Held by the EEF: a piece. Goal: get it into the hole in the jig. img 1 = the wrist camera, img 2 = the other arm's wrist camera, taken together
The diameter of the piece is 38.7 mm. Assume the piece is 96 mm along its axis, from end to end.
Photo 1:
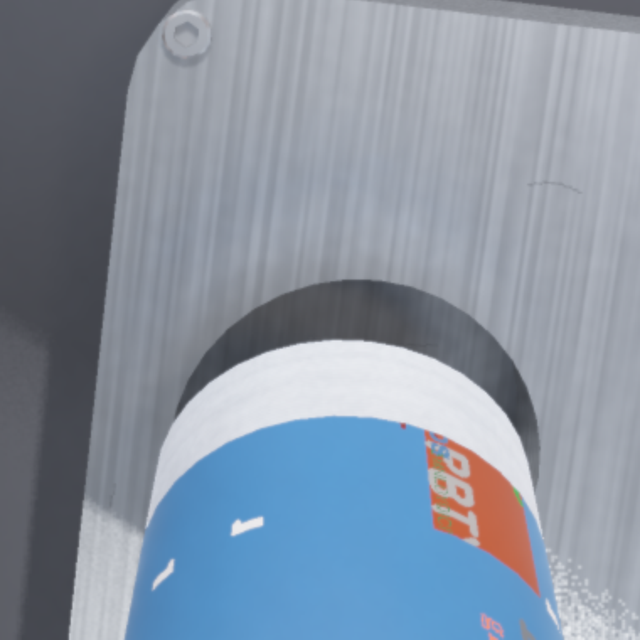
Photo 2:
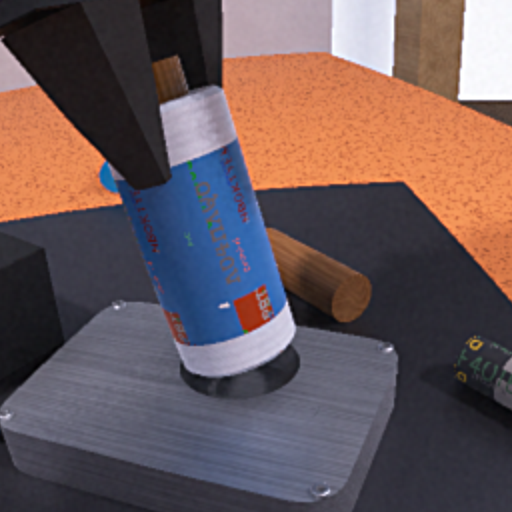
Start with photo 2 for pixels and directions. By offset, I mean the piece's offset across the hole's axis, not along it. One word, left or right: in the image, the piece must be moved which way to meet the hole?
left

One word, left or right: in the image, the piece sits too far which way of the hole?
right

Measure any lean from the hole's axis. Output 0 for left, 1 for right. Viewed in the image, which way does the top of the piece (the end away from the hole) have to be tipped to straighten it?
1

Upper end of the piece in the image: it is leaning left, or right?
left

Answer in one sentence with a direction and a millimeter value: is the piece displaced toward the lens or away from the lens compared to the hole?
It is displaced 1.5 mm away from the lens.

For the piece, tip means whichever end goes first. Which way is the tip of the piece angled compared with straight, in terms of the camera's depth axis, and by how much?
Toward the camera, 7°
